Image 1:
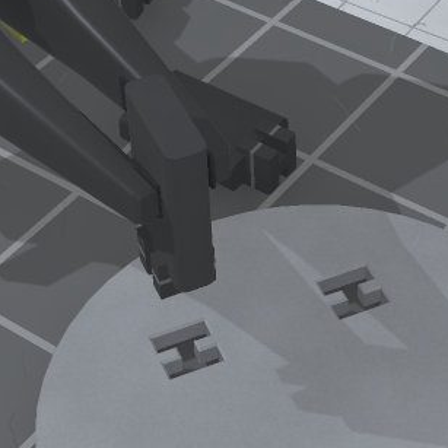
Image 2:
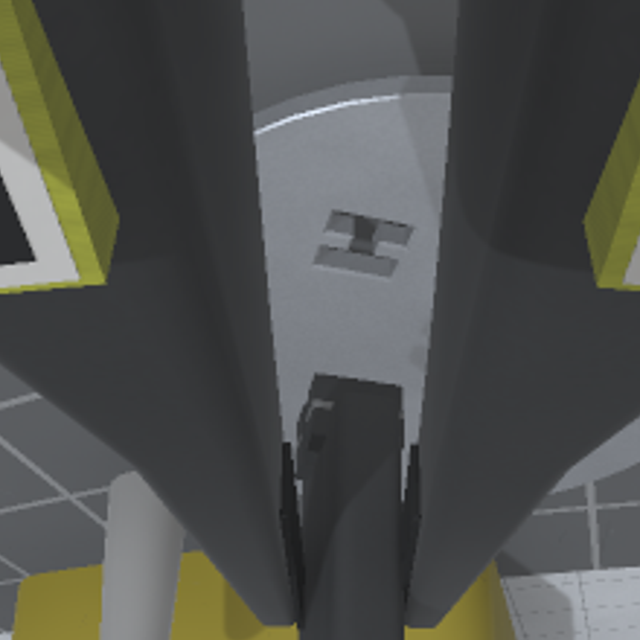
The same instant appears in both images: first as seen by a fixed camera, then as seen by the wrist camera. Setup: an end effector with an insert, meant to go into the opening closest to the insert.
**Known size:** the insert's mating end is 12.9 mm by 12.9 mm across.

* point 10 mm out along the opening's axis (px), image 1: (185, 319)
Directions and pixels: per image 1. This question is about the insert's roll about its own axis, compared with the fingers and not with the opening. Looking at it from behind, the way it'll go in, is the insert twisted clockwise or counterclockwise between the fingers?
clockwise
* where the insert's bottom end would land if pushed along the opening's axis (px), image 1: (185, 359)
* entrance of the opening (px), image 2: (363, 247)
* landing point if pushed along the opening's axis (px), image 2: (348, 258)
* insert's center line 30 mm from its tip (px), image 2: (346, 587)
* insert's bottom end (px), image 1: (178, 271)
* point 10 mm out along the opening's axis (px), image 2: (364, 292)
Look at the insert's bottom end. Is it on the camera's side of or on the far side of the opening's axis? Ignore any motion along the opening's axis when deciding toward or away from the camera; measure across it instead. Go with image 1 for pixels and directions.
camera's side
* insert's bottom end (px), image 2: (348, 402)
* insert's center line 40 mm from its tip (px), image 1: (166, 136)
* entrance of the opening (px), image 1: (187, 347)
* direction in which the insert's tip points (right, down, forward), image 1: [-0.01, 0.79, 0.61]
